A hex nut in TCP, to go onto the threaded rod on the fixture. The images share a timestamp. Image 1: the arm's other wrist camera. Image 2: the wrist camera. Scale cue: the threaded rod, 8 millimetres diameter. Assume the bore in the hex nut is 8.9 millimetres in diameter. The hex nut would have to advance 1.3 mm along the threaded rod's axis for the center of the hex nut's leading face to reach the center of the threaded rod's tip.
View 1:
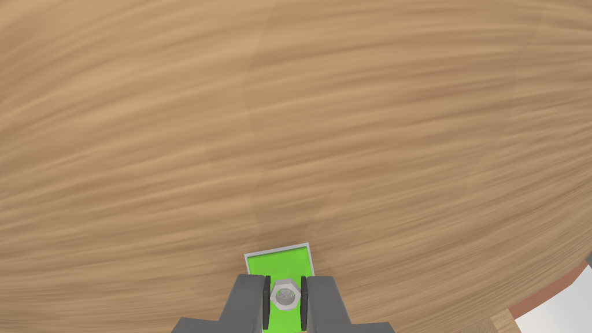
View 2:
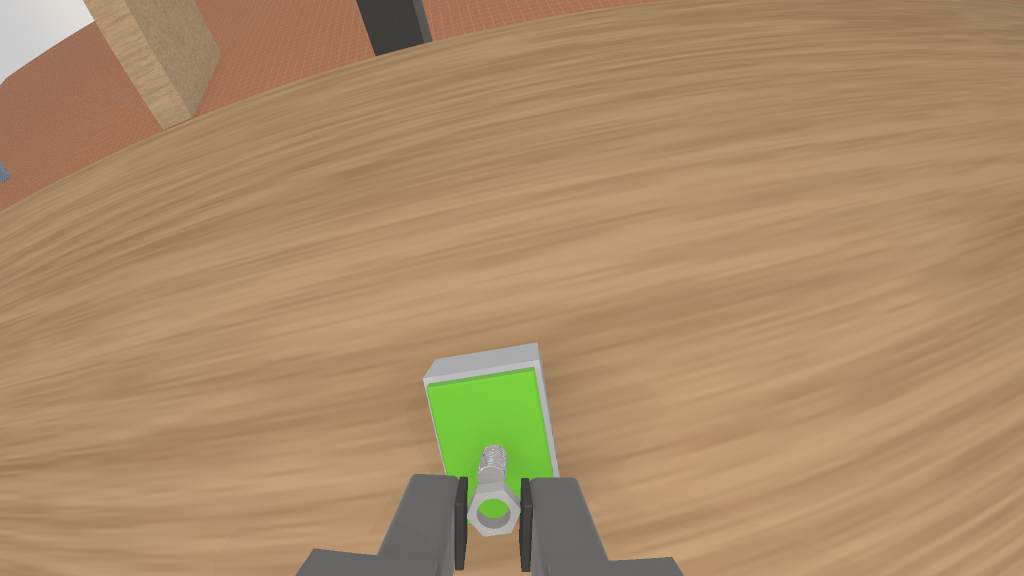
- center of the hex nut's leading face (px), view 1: (285, 291)
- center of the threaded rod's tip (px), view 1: (287, 304)
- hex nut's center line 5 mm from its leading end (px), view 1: (285, 295)
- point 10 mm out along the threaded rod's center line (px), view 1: (288, 311)
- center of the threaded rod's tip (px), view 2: (491, 478)
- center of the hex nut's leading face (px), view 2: (493, 503)
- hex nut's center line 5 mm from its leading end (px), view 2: (493, 511)
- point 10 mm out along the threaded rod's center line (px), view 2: (488, 495)
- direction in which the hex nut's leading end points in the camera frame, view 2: [-0.02, -0.02, 1.00]
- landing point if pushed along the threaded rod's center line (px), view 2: (494, 501)
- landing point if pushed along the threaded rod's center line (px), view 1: (285, 290)
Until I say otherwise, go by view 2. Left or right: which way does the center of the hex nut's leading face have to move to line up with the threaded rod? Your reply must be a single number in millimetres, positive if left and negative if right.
2
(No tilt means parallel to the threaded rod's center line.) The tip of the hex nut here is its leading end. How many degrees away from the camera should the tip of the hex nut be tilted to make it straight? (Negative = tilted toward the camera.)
-6°
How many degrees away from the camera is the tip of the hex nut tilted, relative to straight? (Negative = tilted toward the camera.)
6°
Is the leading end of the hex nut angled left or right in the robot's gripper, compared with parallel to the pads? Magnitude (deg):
0°
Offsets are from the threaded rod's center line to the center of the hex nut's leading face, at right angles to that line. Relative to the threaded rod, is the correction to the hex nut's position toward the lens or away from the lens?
Toward the lens
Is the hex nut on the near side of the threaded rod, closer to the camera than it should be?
No
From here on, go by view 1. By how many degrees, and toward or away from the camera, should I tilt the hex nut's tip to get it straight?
5 degrees, away from the camera.
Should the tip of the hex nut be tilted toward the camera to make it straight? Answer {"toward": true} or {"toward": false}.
{"toward": false}
